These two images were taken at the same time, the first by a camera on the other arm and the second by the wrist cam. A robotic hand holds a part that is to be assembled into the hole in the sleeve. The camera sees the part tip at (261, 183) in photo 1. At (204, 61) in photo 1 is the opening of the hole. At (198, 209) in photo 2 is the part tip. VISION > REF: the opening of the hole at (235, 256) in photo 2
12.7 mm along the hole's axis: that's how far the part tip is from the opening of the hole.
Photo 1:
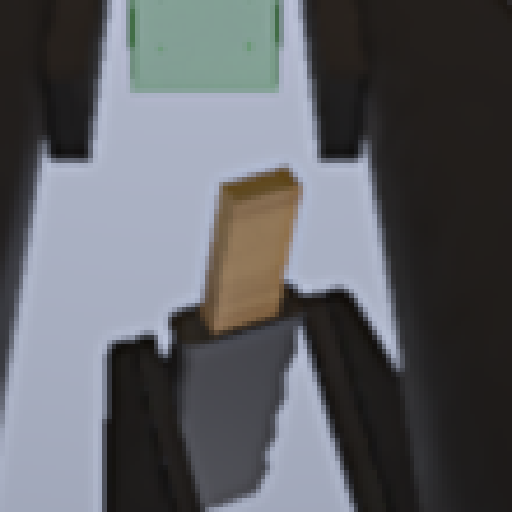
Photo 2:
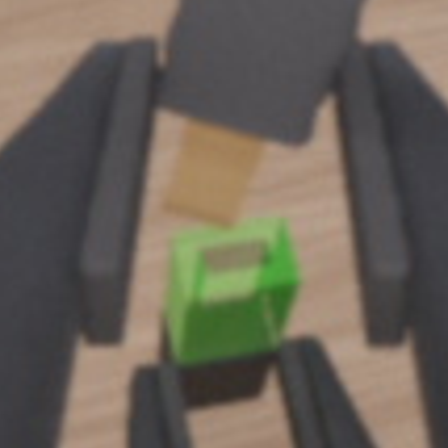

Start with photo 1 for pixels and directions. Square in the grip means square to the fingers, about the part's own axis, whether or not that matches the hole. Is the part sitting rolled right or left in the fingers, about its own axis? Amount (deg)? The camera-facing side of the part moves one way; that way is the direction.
12° right

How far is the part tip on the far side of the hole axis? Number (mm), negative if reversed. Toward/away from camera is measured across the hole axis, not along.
-1

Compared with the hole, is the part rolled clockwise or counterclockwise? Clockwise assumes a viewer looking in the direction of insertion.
Clockwise

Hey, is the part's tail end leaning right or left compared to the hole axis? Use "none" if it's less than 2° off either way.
Left

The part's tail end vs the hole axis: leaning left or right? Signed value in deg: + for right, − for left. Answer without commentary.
-6

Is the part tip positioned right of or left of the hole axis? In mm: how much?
5 mm right

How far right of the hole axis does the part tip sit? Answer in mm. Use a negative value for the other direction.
5
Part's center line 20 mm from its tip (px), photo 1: (234, 335)
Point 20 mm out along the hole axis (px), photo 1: (204, 238)
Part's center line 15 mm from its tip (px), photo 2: (230, 117)
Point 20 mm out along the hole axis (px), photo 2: (257, 153)
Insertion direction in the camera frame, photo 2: [-0.10, 0.67, 0.74]
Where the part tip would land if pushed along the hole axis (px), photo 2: (189, 270)
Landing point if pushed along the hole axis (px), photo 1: (265, 66)

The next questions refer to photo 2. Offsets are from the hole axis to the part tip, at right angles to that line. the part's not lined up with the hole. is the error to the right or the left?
to the left

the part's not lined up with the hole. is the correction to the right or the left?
to the right

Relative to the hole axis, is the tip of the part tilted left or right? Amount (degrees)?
5° left

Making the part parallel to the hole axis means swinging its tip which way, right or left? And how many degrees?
5° right

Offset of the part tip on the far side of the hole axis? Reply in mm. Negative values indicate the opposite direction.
-2

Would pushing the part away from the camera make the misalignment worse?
No
